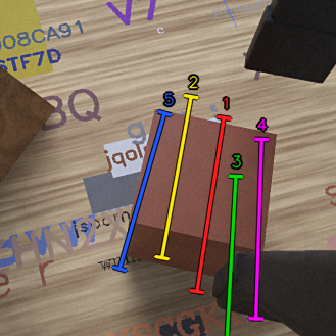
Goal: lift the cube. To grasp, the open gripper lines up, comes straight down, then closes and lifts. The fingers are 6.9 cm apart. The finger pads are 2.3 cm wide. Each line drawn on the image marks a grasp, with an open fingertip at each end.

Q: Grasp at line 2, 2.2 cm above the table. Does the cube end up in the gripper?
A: Yes.
